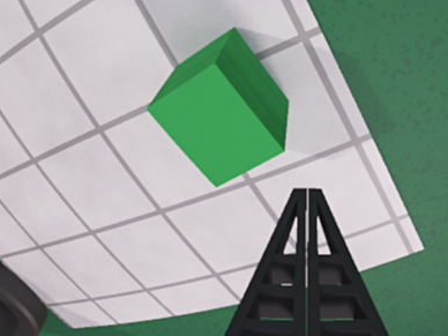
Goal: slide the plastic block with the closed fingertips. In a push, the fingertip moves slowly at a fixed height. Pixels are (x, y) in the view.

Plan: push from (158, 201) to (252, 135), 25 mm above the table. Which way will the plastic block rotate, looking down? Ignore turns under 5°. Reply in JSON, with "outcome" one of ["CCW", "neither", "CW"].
{"outcome": "CCW"}
